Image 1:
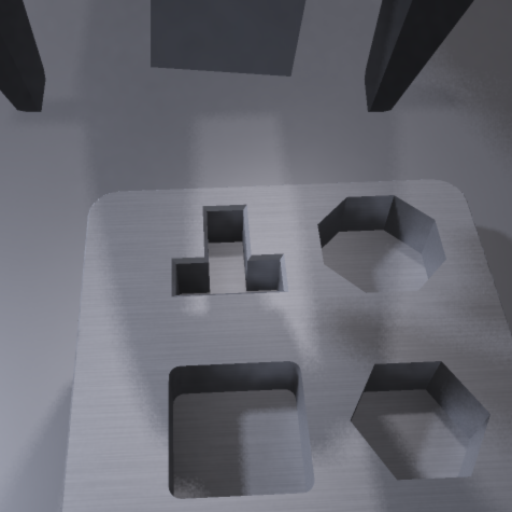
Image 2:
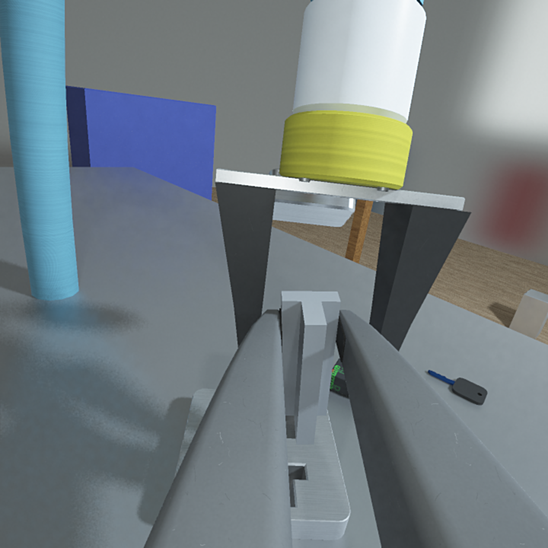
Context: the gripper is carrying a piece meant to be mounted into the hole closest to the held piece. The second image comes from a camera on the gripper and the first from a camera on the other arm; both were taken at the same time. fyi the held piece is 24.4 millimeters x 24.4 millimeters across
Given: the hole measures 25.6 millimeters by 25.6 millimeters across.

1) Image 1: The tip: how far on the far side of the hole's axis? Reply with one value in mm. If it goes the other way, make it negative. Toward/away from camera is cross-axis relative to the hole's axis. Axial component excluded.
7.6
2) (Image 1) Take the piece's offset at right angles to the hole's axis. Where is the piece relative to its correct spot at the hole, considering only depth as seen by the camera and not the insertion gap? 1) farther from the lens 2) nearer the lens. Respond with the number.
1
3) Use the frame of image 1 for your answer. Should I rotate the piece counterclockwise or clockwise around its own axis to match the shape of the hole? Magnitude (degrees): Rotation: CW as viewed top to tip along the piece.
counterclockwise, 1 deg
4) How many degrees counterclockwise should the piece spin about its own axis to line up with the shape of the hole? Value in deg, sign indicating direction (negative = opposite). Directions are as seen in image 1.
1
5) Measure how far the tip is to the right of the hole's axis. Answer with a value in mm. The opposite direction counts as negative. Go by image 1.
-1.1
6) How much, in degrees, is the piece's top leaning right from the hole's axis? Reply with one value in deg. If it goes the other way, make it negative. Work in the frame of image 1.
6
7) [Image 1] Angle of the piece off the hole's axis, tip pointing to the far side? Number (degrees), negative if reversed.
-5
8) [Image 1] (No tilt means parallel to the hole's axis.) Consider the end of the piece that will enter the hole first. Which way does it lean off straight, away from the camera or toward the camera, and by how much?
Toward the camera, 5°
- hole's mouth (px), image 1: [227, 247]
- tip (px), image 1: [219, 33]
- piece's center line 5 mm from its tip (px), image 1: [222, 7]
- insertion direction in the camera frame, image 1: [0.01, 0.56, 0.83]
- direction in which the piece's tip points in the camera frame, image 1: [-0.09, 0.63, 0.77]
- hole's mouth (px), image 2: [285, 483]
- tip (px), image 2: [302, 422]
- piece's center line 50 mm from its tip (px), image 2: [309, 342]
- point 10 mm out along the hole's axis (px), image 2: [287, 471]
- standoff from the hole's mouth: 54.8 mm
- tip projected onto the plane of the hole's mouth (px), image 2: [287, 496]
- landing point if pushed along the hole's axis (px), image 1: [222, 223]
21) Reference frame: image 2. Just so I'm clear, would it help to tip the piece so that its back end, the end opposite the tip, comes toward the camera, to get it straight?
No
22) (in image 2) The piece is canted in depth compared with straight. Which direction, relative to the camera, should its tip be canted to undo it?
Toward the camera
